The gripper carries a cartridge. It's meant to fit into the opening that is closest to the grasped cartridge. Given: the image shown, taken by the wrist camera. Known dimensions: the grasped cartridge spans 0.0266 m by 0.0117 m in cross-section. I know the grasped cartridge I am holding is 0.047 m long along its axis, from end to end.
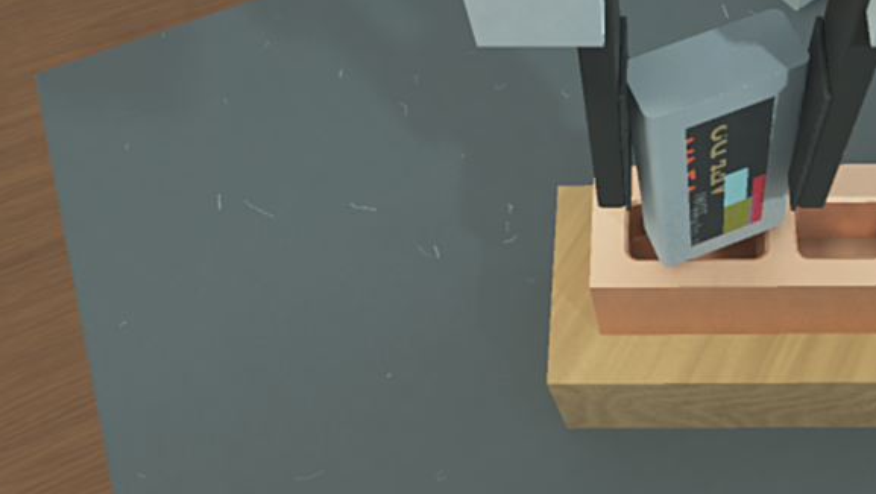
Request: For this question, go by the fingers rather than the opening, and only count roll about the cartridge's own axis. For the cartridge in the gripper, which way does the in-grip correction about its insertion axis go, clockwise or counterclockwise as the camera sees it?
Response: clockwise

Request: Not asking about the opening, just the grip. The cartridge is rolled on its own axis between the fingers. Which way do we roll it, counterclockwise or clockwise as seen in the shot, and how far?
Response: Clockwise, 21.8°

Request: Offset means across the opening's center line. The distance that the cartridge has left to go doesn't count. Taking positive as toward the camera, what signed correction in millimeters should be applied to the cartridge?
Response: +1.2 mm

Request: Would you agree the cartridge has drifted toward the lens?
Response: No

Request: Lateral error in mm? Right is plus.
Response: 3.5 mm

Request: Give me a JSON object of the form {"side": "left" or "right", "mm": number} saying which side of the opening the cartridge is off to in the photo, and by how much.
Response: {"side": "right", "mm": 3.5}

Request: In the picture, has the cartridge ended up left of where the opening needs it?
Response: No

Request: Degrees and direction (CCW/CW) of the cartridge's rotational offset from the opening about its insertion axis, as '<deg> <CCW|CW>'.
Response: 21.8 CCW

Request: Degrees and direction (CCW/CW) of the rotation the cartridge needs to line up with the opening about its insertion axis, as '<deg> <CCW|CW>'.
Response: 21.8 CW

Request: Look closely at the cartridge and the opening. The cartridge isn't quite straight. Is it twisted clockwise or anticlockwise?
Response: anticlockwise

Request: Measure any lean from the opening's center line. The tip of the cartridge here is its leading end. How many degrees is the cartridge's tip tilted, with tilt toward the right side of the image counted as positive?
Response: 2.6°

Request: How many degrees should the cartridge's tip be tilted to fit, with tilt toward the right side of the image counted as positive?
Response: -2.6°
